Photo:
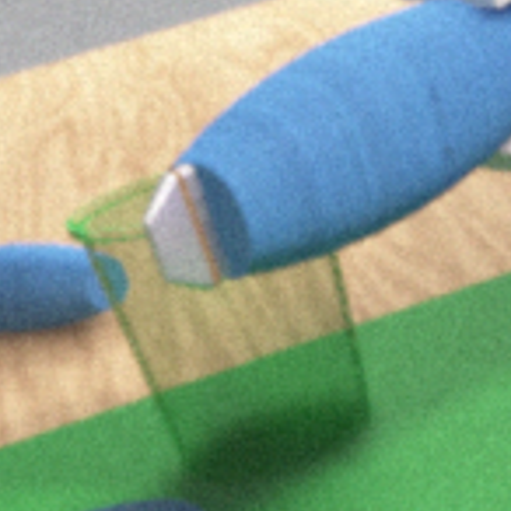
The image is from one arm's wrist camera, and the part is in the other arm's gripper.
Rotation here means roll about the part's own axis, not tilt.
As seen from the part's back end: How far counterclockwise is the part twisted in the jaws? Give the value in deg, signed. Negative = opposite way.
-9

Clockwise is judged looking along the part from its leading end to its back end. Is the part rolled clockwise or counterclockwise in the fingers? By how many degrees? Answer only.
counterclockwise, 9°

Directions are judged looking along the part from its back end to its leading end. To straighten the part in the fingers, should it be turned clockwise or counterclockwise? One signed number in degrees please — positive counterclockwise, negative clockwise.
9
